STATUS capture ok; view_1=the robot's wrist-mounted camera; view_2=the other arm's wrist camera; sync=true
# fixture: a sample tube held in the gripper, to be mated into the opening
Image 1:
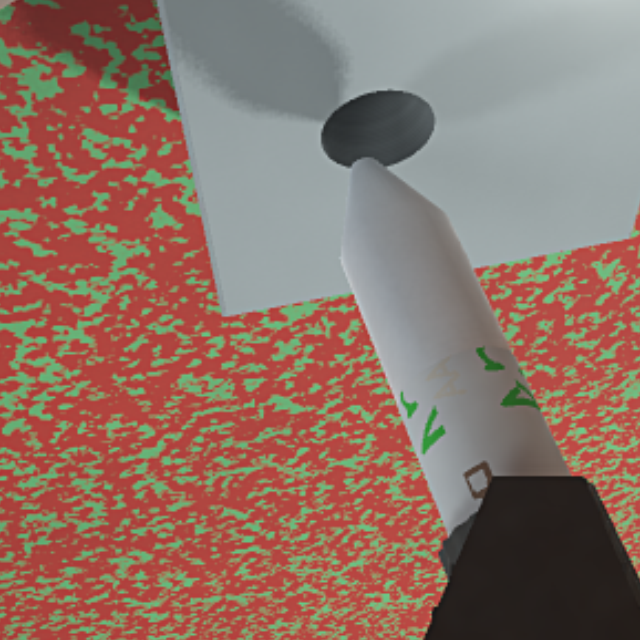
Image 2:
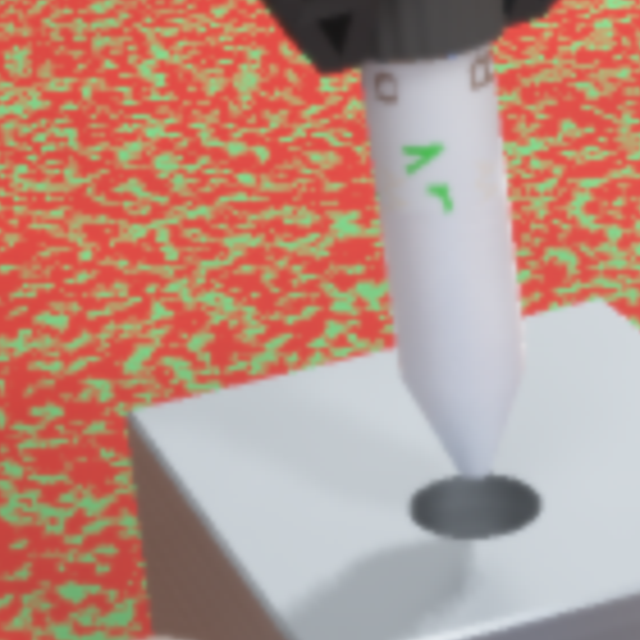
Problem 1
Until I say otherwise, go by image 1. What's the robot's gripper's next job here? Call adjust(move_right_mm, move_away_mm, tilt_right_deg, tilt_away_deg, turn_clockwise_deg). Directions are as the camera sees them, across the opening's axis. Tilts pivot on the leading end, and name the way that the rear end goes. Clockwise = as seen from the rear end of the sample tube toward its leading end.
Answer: adjust(2.6, 1.4, -6, 0, 0)
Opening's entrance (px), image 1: (378, 131)
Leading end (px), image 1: (363, 166)
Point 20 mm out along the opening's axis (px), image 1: (422, 276)
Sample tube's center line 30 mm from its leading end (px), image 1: (465, 400)
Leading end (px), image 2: (475, 471)
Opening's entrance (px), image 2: (475, 505)
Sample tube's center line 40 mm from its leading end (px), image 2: (426, 69)
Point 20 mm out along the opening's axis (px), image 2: (462, 320)
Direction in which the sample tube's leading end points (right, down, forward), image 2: [0.16, 0.94, 0.30]
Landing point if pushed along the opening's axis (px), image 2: (478, 521)
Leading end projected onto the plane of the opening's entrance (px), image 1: (353, 130)
